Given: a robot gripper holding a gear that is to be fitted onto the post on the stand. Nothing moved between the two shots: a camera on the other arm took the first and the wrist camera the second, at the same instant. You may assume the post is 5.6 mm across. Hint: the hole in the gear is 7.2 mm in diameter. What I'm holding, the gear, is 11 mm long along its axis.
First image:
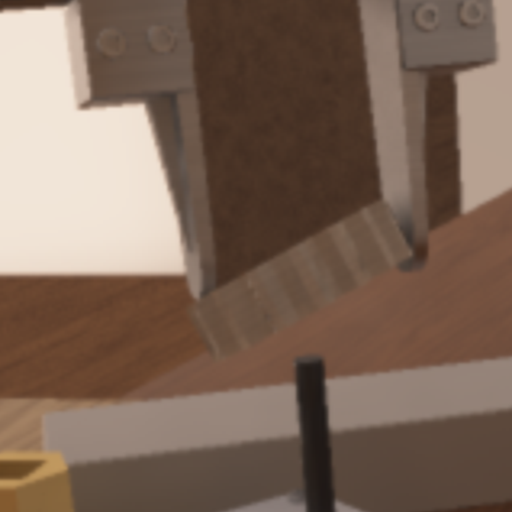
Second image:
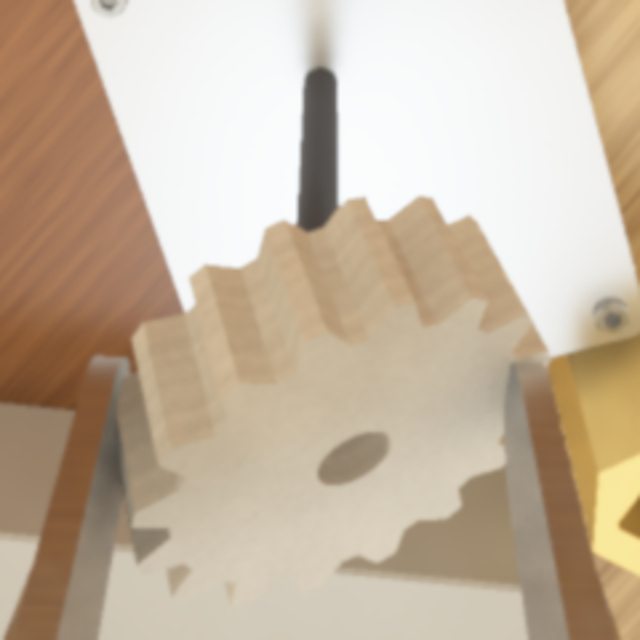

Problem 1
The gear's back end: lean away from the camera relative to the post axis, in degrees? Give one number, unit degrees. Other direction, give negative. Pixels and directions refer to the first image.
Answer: 10
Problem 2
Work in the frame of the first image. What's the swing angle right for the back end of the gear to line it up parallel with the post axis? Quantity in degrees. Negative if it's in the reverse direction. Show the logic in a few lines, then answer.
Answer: Leading end at (314, 307)
10 mm back along its center line: (287, 257)
If it were straight, that would be at (310, 251)
The difference has a component of 23.2 px left
At about 5.68 px/mm, that's 23.2 / 5.68 = 4.1 mm
Its back end leans asin(4.1 / 10) = 24° that way, so its leading end points right
So: 24
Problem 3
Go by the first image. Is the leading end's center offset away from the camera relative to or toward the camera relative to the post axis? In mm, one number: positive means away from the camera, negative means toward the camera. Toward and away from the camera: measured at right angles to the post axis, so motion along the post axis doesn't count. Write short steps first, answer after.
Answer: The first image: leading end at (314, 307), post at (308, 358)
The second image: leading end at (313, 344), post at (316, 318)
Let g be the gap along the axis, d the offset away from the first image's camera, and s the offset to the right in the first image
s ≈ 1.8 mm
In the first image it looks 8.9 mm out along the axis: 0.97 g + 0.24 d = 8.9
In the second image it looks 2.3 mm out along the axis: 0.66 g + 0.73 d - 0.19 s = 2.3
Solving: g = 10.7 mm, d = -6.0 mm
So: -6.0
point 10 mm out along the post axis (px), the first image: (304, 304)
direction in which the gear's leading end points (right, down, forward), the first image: [0.48, 0.87, 0.12]
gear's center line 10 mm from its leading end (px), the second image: (350, 447)
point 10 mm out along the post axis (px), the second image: (314, 394)
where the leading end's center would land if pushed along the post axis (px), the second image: (315, 267)
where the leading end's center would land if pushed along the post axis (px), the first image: (319, 365)
